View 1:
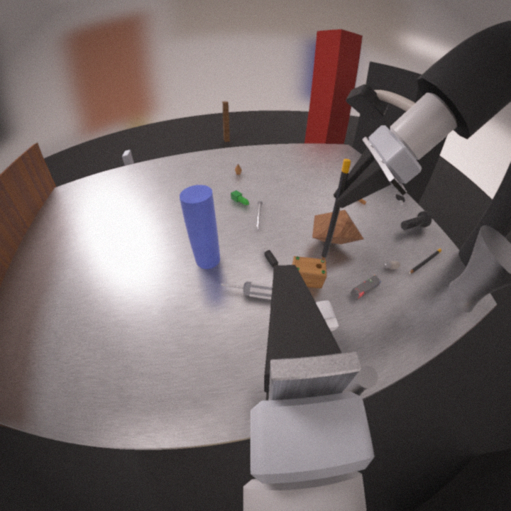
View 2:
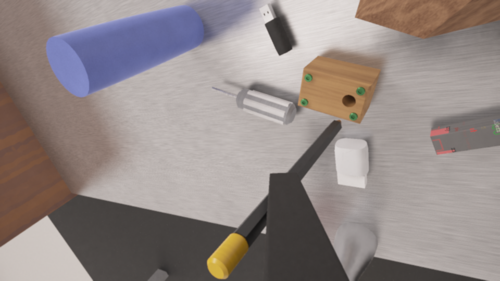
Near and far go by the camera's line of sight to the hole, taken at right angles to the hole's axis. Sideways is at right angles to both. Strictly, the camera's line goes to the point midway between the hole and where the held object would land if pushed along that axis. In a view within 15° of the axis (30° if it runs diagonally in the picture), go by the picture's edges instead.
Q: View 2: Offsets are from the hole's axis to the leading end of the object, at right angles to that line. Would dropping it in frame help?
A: No
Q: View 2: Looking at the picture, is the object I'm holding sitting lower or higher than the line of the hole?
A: lower
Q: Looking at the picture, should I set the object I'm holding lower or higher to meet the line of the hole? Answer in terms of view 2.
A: higher
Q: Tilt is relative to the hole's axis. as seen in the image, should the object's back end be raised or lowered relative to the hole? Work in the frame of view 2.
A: it should be lowered.
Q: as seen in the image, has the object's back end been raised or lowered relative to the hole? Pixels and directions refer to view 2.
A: it's been raised.
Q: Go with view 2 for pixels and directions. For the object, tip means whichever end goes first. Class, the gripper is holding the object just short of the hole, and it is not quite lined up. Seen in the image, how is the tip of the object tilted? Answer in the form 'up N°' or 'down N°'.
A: down 7.1°
